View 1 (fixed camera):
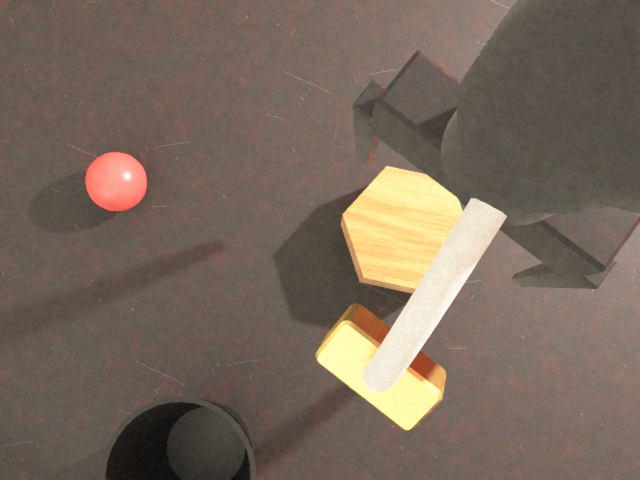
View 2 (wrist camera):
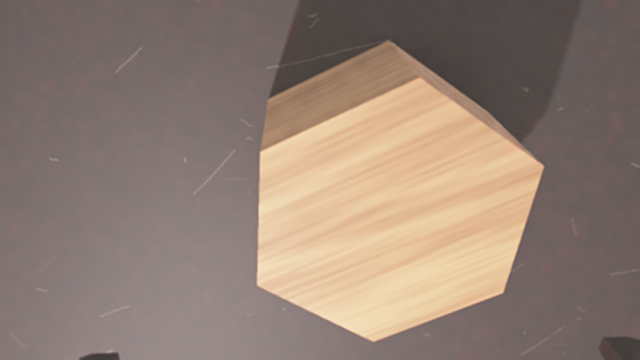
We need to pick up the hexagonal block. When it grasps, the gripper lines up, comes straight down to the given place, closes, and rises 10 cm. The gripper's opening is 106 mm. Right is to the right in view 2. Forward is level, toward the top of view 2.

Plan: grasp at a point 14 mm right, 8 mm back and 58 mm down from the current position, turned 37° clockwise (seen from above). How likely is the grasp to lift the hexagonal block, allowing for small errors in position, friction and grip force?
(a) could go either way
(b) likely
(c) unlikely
a
